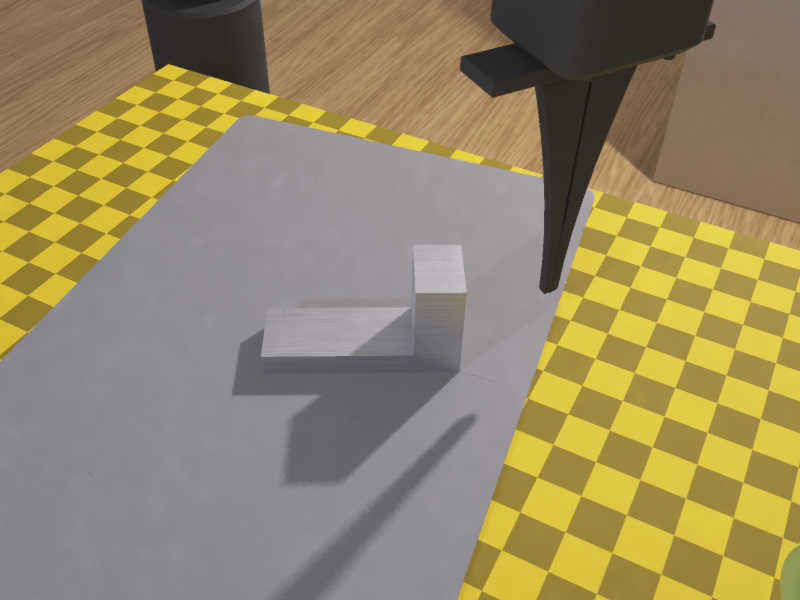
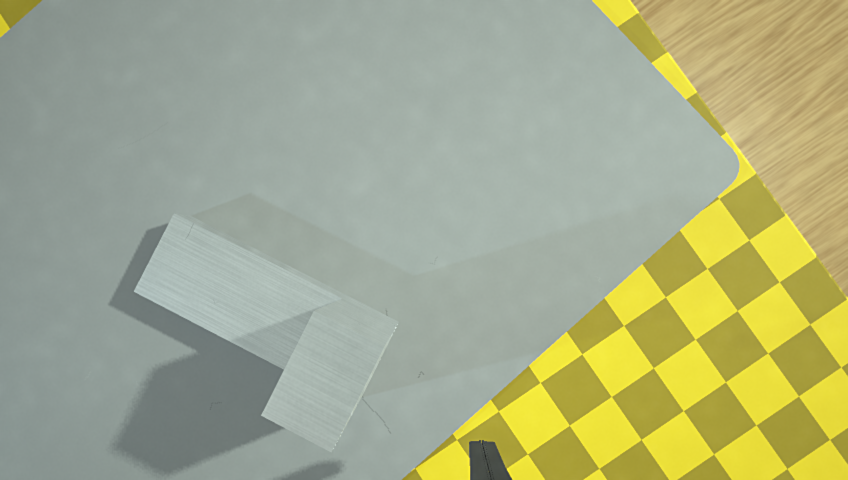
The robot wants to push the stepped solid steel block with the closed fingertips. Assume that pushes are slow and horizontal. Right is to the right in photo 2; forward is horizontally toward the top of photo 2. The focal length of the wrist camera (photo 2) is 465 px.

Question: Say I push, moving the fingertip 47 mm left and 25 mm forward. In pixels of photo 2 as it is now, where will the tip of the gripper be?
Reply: (326, 359)

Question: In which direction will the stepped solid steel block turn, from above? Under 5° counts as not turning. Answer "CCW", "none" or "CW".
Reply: none

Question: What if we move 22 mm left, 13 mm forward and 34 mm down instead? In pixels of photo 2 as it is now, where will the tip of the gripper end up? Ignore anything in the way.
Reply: (414, 373)

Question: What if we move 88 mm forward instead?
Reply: (479, 152)
